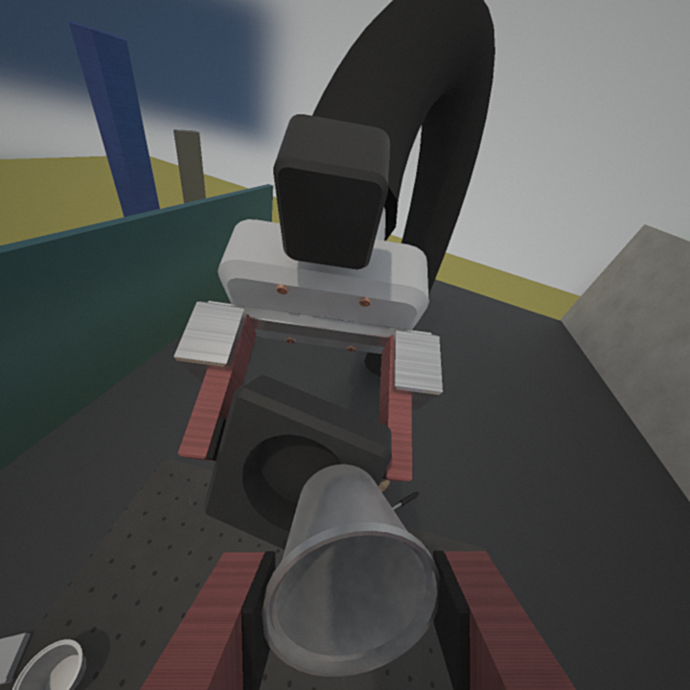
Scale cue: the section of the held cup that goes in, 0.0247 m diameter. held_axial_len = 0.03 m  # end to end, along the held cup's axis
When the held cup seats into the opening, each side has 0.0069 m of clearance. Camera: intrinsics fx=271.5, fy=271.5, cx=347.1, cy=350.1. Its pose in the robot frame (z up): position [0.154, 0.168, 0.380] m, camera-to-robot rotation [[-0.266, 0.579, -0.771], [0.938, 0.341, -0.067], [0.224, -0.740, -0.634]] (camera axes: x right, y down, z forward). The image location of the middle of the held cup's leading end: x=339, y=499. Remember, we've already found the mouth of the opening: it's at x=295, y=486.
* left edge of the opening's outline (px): x=243, y=465
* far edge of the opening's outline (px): x=281, y=528
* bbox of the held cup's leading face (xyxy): [299, 464, 377, 532]
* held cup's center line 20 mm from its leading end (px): x=348, y=560
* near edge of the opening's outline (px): x=311, y=439
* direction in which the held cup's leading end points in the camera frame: [-0.14, -0.20, 0.97]
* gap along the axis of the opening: 0.40 cm
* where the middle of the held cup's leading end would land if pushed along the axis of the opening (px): x=341, y=490
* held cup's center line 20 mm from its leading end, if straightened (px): x=324, y=561

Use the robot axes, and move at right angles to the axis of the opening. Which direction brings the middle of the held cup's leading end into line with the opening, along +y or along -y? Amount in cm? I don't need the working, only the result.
-y, 1.47 cm

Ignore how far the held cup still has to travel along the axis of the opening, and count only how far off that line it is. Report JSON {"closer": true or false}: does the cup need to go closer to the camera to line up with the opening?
{"closer": false}

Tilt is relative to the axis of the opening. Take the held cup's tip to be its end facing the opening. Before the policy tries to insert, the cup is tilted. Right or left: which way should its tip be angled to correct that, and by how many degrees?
Right, 15 degrees

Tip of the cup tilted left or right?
Left

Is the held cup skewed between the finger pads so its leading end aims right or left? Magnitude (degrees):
left, 9 degrees

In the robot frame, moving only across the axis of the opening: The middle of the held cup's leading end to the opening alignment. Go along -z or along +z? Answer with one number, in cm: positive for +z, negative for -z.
-0.49

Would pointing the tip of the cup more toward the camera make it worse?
No

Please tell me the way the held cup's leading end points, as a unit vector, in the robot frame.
[-0.83, -0.27, -0.50]

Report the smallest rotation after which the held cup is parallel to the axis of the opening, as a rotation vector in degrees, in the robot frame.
[6, 7, -14]
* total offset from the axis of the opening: 1.56 cm
